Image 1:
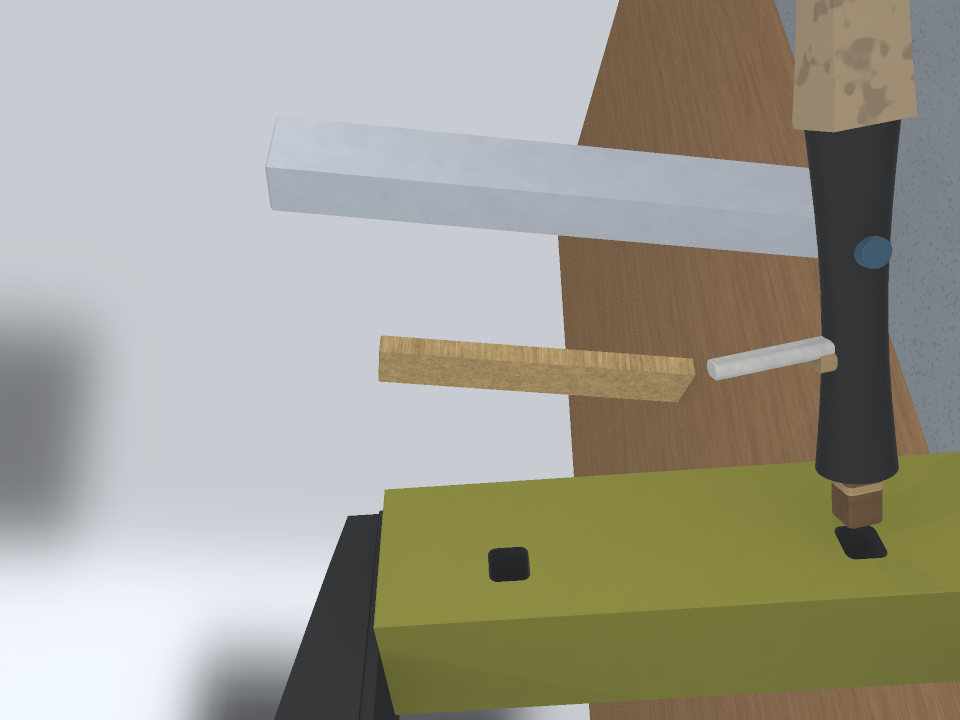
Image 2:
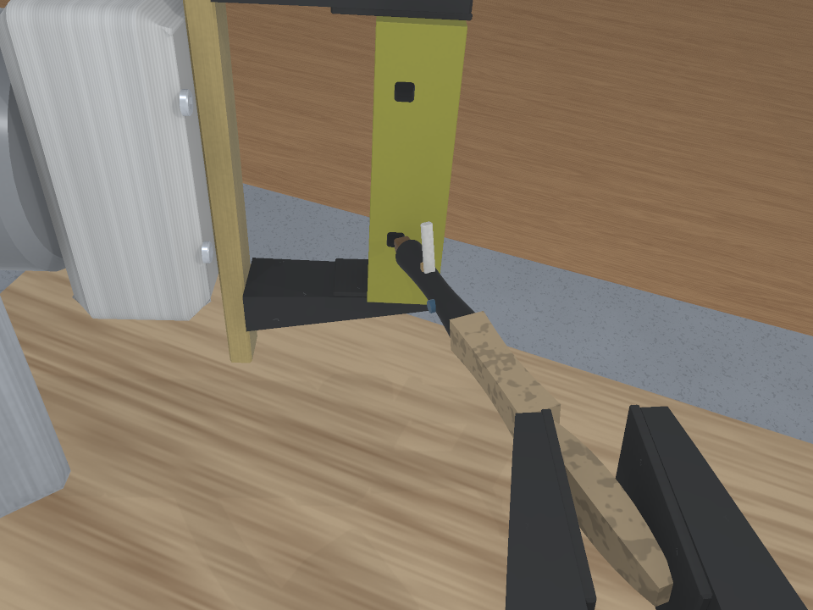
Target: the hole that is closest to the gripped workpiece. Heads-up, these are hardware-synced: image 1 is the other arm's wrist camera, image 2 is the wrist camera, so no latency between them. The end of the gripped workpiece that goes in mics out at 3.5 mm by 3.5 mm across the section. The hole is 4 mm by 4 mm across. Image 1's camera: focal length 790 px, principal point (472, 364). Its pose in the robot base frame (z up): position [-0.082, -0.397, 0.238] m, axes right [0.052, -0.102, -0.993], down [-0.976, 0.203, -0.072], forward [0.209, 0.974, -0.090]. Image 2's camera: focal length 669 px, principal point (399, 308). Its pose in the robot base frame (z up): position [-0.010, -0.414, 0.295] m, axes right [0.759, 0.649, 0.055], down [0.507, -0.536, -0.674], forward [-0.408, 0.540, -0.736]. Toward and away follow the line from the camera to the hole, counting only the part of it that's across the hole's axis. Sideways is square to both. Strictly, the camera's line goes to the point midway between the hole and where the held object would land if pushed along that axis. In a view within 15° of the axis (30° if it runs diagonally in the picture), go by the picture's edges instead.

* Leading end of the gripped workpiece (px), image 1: (856, 517)
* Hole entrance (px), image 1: (860, 541)
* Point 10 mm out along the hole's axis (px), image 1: (887, 469)
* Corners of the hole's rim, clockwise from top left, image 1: (831, 526), (872, 524), (890, 557), (848, 559)
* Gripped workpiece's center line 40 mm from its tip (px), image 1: (851, 84)
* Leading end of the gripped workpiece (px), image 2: (401, 243)
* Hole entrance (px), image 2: (395, 239)
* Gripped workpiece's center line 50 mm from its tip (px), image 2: (498, 371)
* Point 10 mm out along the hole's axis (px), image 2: (395, 264)
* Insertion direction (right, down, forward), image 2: [0.00, -0.61, 0.80]
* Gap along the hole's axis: 2 mm
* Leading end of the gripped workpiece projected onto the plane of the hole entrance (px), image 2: (401, 239)
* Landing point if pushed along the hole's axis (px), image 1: (851, 530)
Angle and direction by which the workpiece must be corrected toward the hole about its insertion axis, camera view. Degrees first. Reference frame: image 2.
7° clockwise
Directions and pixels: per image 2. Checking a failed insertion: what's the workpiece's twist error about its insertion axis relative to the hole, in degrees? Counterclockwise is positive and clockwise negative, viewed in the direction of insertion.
7°
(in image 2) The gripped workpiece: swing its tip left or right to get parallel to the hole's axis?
Right
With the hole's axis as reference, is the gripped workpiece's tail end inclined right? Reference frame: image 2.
Yes
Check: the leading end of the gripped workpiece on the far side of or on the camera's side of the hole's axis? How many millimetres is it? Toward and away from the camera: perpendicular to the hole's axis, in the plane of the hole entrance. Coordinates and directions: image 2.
0 mm
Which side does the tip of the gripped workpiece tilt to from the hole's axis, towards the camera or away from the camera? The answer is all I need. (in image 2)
Away
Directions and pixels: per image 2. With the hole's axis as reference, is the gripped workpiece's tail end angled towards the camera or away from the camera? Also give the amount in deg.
Towards, 5°
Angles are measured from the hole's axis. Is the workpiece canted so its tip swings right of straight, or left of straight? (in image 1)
Right
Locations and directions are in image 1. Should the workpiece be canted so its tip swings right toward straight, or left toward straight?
Left
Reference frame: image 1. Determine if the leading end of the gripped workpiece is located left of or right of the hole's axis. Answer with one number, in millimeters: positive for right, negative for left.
-1
